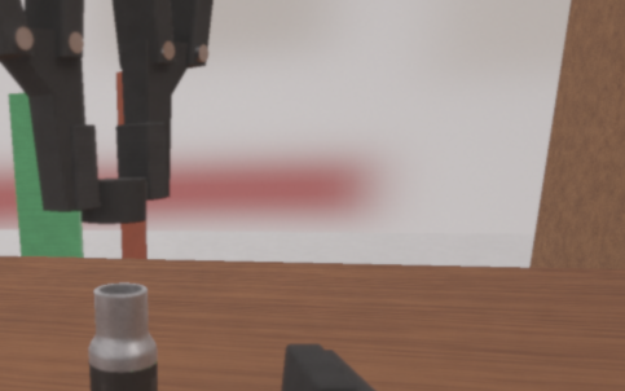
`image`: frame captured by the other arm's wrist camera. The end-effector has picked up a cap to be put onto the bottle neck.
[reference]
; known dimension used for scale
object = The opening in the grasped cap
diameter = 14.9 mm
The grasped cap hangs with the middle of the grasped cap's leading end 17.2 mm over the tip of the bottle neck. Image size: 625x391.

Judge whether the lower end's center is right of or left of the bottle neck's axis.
left
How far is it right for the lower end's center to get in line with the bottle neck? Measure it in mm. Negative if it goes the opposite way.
1.2
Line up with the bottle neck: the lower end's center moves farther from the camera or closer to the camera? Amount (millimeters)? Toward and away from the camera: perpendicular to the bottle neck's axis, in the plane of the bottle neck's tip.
9.3 mm closer
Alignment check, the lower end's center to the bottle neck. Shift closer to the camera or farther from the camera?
closer
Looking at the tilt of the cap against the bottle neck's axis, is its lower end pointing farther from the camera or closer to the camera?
closer
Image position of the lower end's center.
(113, 221)
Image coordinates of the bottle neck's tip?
(120, 289)
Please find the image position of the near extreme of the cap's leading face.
(113, 224)
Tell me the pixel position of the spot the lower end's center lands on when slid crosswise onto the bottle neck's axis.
(118, 225)
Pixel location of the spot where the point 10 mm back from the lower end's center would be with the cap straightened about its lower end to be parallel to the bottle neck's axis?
(112, 184)
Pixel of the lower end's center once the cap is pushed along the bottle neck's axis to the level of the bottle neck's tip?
(115, 281)
